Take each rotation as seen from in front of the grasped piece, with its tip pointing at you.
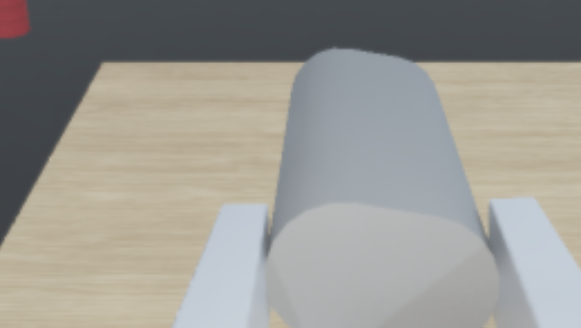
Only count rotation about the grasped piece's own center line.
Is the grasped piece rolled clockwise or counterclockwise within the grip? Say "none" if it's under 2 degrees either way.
Counterclockwise
